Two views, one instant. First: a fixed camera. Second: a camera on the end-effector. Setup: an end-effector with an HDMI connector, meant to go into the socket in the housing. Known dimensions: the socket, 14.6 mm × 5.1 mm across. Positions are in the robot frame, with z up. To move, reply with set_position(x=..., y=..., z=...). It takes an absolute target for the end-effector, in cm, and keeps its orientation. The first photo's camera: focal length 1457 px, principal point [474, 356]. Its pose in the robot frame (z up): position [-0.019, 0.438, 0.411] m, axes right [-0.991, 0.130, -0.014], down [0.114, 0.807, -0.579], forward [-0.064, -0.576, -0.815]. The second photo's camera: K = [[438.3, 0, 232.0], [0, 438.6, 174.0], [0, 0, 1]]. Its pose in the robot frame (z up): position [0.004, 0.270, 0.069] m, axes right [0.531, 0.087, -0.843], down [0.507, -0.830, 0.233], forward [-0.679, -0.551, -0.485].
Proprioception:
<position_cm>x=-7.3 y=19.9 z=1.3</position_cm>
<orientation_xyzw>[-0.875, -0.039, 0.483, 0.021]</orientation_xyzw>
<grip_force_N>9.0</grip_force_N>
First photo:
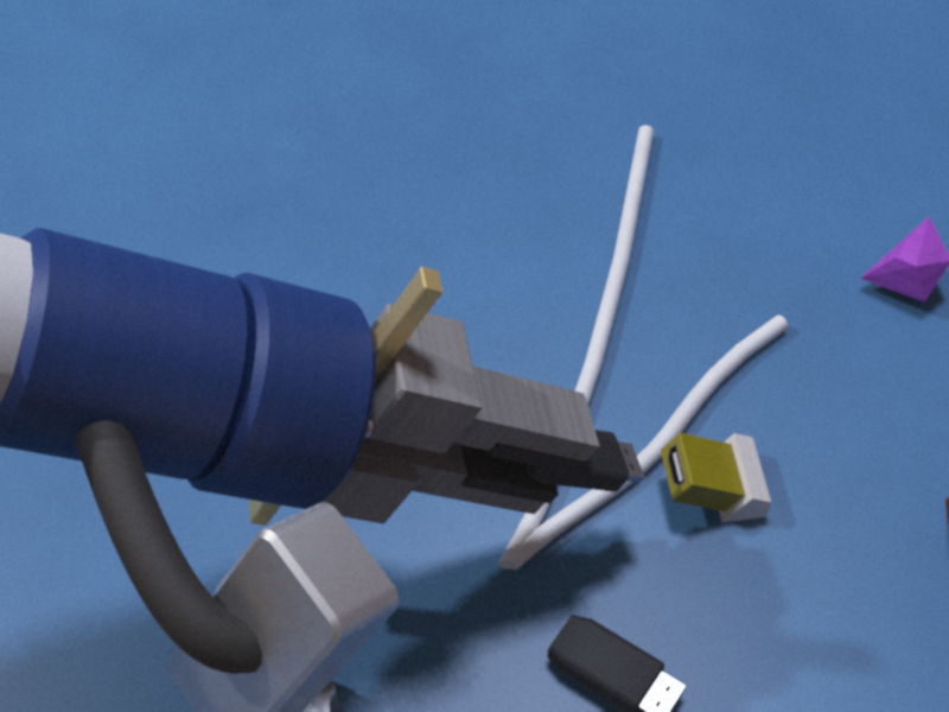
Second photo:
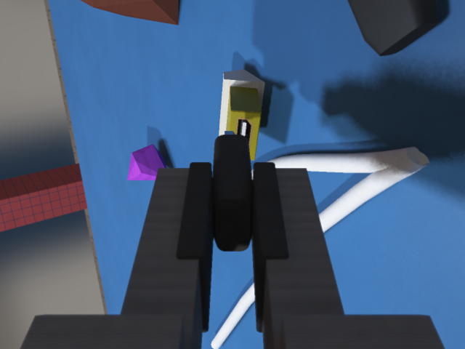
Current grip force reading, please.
9.0 N

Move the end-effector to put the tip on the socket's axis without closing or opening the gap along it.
set_position(x=-7.0, y=19.2, z=0.8)
